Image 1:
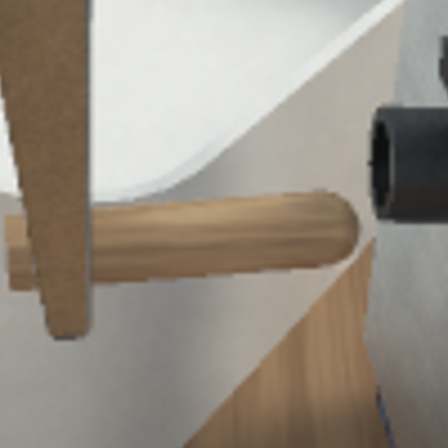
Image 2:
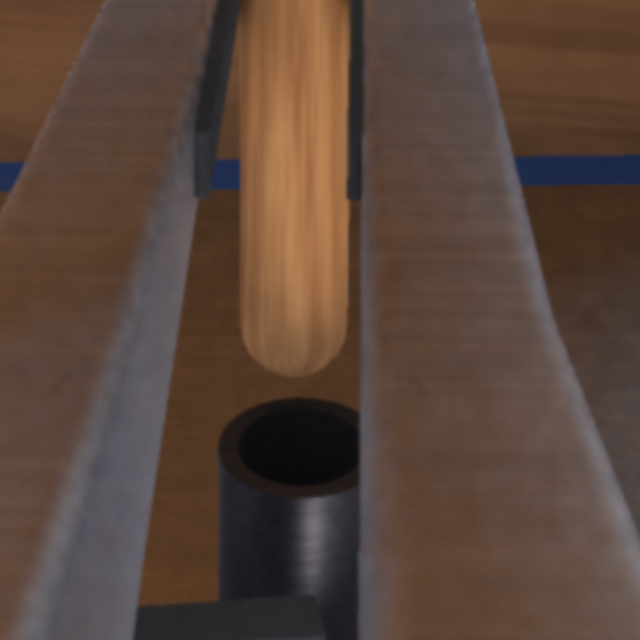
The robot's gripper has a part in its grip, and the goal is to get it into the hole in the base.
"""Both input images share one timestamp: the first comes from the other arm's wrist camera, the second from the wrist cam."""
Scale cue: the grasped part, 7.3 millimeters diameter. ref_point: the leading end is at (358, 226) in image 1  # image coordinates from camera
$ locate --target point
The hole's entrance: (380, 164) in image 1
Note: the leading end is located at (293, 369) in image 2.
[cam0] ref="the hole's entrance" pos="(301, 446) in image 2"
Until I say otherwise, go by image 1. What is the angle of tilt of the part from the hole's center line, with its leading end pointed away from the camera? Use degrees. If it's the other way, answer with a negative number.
-3
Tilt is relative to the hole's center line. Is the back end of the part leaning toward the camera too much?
No
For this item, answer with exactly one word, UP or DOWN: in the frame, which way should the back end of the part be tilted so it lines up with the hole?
UP
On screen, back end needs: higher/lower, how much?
Higher, 5°
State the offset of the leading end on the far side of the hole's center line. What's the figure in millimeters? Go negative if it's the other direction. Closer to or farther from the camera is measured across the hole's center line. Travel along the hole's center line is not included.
3.3
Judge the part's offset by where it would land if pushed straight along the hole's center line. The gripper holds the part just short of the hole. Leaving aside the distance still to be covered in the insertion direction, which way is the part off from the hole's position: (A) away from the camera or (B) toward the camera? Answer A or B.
A
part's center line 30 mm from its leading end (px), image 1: (49, 249)
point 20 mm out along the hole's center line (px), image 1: (171, 161)
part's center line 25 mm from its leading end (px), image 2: (295, 30)
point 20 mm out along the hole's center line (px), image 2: (304, 184)
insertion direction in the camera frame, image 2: [-0.02, 0.92, 0.38]
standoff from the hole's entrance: 1.4 mm
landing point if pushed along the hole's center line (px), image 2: (293, 386)
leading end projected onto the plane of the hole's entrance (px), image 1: (373, 226)
